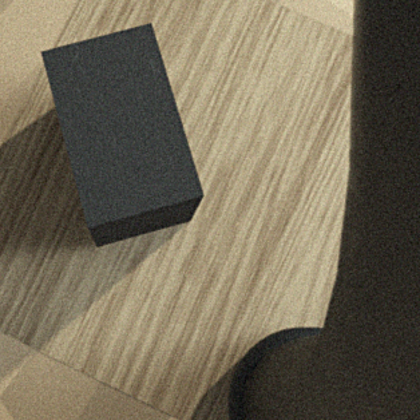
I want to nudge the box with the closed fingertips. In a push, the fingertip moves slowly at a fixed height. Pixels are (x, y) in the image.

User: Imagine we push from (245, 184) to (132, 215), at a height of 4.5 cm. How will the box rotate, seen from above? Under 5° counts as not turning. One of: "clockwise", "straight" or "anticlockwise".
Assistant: clockwise
